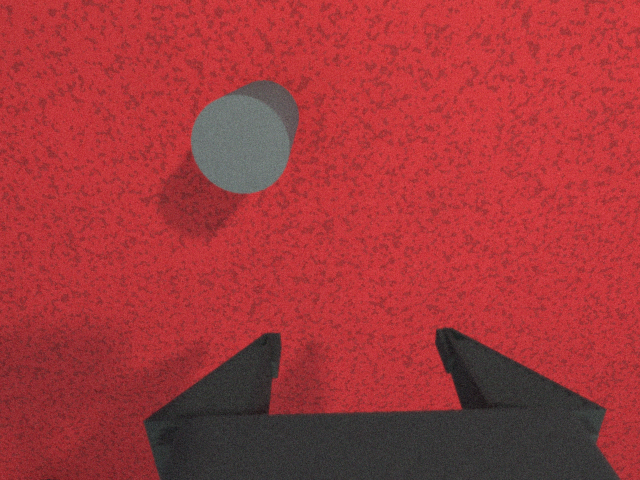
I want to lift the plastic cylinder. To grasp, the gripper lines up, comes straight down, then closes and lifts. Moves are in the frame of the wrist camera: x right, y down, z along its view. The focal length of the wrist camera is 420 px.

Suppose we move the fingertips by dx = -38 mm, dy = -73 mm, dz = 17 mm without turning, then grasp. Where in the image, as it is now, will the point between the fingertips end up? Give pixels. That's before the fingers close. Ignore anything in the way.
[254, 138]

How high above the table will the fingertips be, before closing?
53 mm

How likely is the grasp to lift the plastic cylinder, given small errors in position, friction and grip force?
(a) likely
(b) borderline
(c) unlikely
a

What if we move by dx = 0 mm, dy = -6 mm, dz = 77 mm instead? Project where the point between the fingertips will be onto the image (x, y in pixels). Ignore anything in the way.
[344, 292]

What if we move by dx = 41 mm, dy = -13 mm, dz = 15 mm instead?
[461, 293]

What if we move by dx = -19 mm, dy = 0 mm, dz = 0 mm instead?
[303, 337]

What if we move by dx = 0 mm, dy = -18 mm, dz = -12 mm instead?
[361, 290]

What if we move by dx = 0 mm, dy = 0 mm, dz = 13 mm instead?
[354, 329]

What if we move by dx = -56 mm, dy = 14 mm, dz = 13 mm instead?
[206, 366]
